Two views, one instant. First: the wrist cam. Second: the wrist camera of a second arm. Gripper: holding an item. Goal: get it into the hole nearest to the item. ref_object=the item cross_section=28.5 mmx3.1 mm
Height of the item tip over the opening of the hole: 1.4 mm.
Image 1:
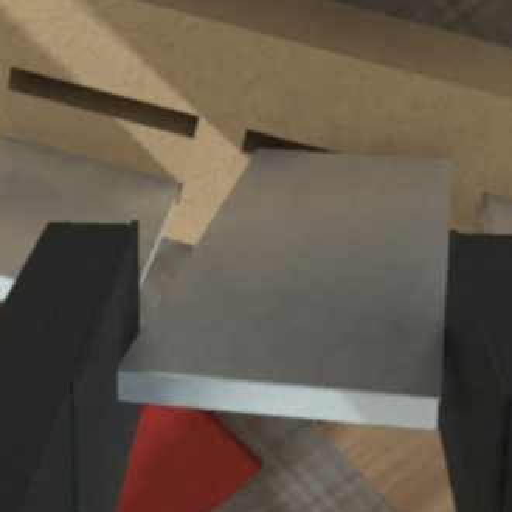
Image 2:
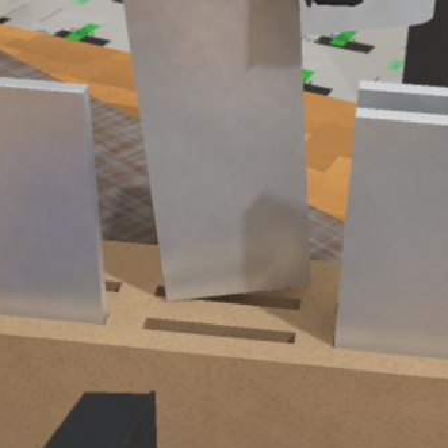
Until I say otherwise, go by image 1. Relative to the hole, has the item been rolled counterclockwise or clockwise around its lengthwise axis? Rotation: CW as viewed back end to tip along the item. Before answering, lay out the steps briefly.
Across its tip, its midline runs from (257, 158) to (451, 170)
Matched to the hole, that would run from (260, 137) to (447, 191)
So it's rolled about 13° counterclockwise
So: counterclockwise
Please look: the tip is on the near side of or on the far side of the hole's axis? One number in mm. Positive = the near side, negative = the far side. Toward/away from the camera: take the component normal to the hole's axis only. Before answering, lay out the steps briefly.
Image 1: tip at (353, 164), hole at (338, 165)
Image 2: tip at (238, 289), hole at (228, 297)
Let g be the gap along the axis, d the offset away from image 1's camera, and s the offset to the right in image 1
s ≈ 2.2 mm
In image 1 it looks -0.2 mm out along the axis: 0.29 g + 0.96 d - 0.02 s = -0.2
In image 2 it looks 1.6 mm out along the axis: 0.81 g - 0.59 d + 0.06 s = 1.6
Solving: g = 1.4 mm, d = -0.6 mm
So: 0.6
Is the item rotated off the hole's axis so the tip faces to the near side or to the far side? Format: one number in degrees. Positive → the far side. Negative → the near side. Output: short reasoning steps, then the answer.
If it were straight, the item would be seen about 17° from end-on
It's seen about 16° from end-on
Its back end leans 17 - 16 = 1° to the near side, so its tip points to the far side
So: 1
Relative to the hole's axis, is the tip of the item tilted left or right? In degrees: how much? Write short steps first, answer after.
Tip at (353, 164)
50 mm back along its center line: (312, 284)
If it were straight, that would be at (353, 297)
The difference has a component of 40.4 px left
At about 9.23 px/mm, that's 40.4 / 9.23 = 4.4 mm
Its back end leans asin(4.4 / 50) = 5° that way, so its tip points right
So: right, 5°
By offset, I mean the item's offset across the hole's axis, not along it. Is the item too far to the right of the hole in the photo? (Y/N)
Y
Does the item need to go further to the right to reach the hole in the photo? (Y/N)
N
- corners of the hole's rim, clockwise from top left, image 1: (246, 128), (436, 178), (429, 201), (240, 151)
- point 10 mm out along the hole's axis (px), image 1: (337, 185)
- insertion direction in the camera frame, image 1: [0.09, -0.27, 0.96]
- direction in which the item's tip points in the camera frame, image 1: [0.18, -0.24, 0.95]
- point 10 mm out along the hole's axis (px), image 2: (228, 255)
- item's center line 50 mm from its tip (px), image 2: (216, 45)
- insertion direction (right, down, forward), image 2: [-0.04, 0.79, 0.61]
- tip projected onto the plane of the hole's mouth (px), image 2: (238, 295)
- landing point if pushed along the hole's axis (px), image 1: (353, 161)
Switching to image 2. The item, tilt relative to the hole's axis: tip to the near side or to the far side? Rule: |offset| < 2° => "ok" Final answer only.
ok
